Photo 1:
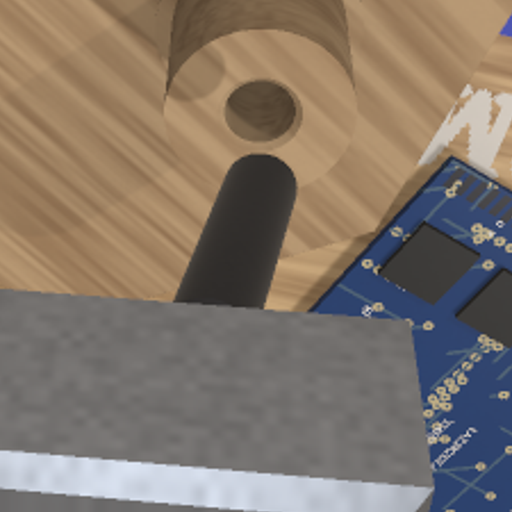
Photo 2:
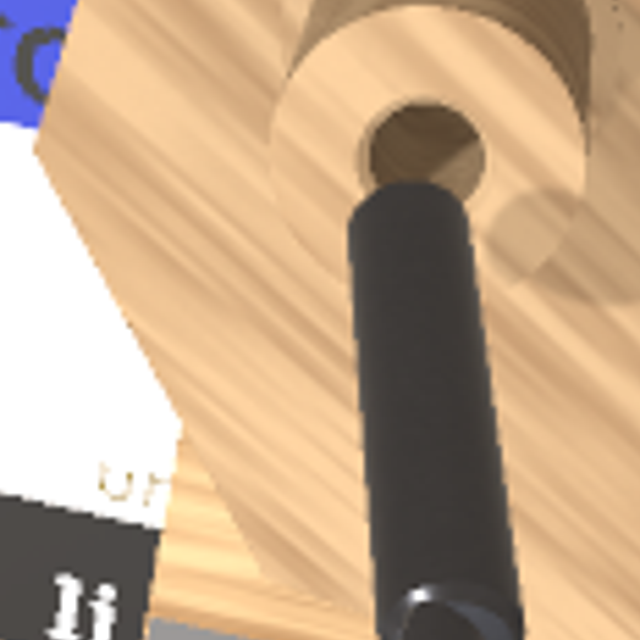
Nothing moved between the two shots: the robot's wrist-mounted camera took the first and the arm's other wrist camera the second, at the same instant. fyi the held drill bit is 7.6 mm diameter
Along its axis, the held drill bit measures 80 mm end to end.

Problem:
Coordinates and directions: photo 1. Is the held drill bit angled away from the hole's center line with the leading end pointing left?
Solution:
no
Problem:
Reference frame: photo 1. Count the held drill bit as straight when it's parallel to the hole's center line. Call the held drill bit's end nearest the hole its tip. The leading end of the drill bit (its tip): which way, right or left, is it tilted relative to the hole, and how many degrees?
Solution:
Right, 8°
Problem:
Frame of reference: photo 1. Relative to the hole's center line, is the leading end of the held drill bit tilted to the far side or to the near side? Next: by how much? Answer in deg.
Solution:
far side, 11°
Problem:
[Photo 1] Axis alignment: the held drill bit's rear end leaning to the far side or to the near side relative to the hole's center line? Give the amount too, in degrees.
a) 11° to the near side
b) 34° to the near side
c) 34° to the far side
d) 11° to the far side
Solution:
a
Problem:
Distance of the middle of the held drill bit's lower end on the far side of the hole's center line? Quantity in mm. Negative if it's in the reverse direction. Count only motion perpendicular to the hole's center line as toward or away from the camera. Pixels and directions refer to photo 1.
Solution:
1.2
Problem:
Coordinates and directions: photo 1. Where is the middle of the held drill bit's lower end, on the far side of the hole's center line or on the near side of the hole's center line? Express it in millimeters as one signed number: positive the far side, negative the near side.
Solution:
1.2
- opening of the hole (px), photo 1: (259, 115)
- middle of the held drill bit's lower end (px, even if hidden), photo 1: (261, 185)
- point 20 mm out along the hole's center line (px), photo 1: (261, 216)
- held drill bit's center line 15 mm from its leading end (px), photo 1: (241, 242)
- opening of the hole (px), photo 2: (425, 163)
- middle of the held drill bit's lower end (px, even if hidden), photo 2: (407, 225)
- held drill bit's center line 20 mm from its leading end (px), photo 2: (430, 438)
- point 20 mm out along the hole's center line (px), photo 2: (399, 299)
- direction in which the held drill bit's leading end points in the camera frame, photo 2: [-0.04, -0.72, 0.69]
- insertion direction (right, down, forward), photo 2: [0.11, -0.58, 0.81]
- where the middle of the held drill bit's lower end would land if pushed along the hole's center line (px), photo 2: (423, 146)
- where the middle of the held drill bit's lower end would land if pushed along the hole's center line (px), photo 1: (260, 124)
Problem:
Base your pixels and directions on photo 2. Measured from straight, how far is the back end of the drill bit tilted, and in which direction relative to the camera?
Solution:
9°, away from the camera
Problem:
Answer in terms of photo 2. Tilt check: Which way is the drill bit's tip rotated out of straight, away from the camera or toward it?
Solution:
The tip is rotated 9° toward the camera.
